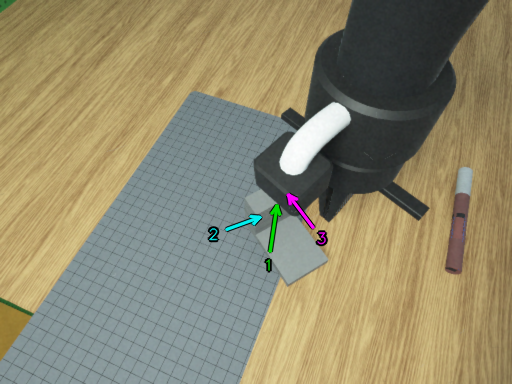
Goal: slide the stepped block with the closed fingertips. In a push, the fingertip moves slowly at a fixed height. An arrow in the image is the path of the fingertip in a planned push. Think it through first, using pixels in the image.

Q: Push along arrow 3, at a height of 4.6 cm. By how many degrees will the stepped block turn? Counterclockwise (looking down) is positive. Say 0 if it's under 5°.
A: Center of mass: (277, 220)
Path: (312, 227) to (288, 195)
Looking along the push, its line passes 1.9 cm right of the center of mass.
Pushing on the right turns it counterclockwise.
Answer: 19
